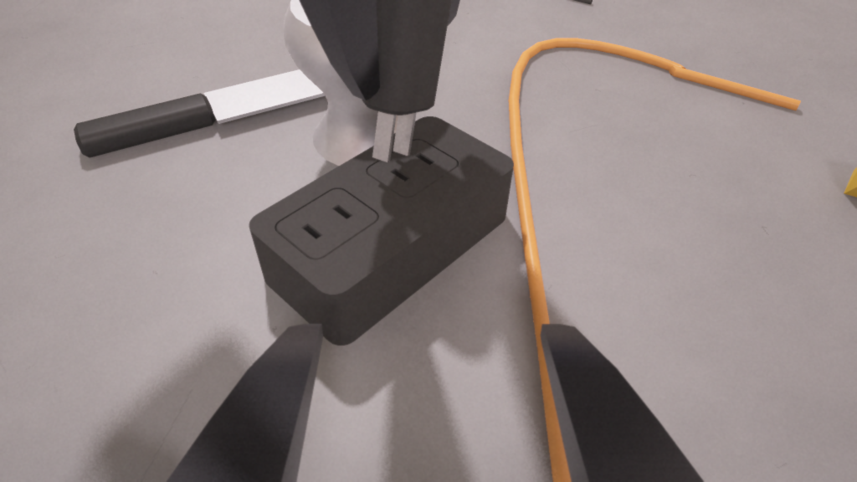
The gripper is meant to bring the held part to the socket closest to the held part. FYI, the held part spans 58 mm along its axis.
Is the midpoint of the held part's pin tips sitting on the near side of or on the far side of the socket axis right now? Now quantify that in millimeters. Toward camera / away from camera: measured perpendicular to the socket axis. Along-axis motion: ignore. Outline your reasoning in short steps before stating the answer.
Bottom at [391, 157], socket at [412, 166]
Gap along the axis ≈ 5.1 mm
Pushed straight in, it lands at [391, 168]
Its miss has a component of 1.4 px to the near side
Scale that way ≈ 1.77 px/mm
Offset = 1.4 / 1.77 = 0.8 mm
Answer: 0.8 mm to the near side

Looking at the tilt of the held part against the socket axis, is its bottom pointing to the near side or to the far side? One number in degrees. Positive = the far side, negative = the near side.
-20

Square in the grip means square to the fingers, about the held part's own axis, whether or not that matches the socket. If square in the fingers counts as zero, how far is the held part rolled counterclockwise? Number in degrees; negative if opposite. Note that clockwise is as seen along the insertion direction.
+2

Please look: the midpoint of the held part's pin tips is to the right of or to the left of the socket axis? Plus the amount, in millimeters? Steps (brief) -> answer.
Bottom at [391, 157], socket at [412, 166]
Gap along the axis ≈ 5.1 mm
Pushed straight in, it lands at [391, 168]
Its miss has a component of 20.9 px left
Scale that way ≈ 2.79 px/mm
Offset = 20.9 / 2.79 = 7.5 mm
Answer: 7.5 mm left

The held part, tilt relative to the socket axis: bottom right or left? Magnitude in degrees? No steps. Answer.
9 deg left

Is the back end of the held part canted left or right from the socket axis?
Right

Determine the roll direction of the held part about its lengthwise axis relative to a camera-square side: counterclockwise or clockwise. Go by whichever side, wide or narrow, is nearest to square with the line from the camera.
Clockwise

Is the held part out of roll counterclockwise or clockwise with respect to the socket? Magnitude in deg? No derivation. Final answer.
11 deg counterclockwise
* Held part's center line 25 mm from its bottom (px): [401, 85]
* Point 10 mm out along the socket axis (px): [412, 144]
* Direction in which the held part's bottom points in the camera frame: [-0.16, 0.90, 0.42]
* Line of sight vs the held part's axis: 72 deg
